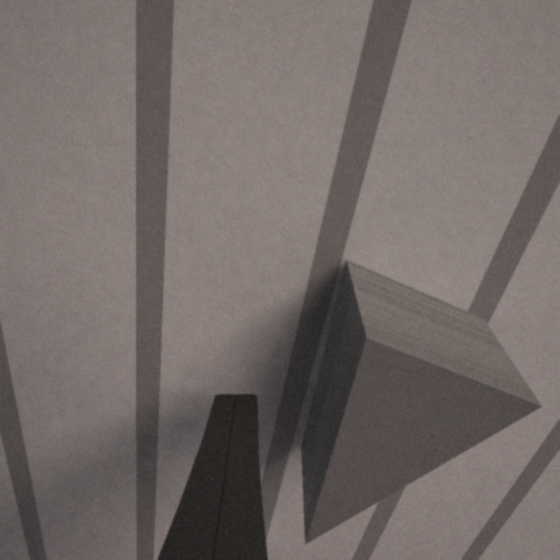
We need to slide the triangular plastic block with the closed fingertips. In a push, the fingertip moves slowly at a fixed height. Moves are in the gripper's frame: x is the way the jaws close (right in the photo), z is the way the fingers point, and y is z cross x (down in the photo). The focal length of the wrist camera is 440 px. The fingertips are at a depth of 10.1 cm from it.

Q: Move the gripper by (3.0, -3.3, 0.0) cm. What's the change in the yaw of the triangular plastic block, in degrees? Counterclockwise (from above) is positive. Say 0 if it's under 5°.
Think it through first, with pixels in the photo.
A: The push goes from (237, 406) to (388, 282).
In the photo, it goes mostly right.
The center of mass is at (382, 391).
The push's line passes above the center of mass.
Pushing right, above the center of mass, turns it clockwise.
Answer: -21

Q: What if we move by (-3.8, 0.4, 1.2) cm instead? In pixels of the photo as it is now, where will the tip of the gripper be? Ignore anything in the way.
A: (93, 382)
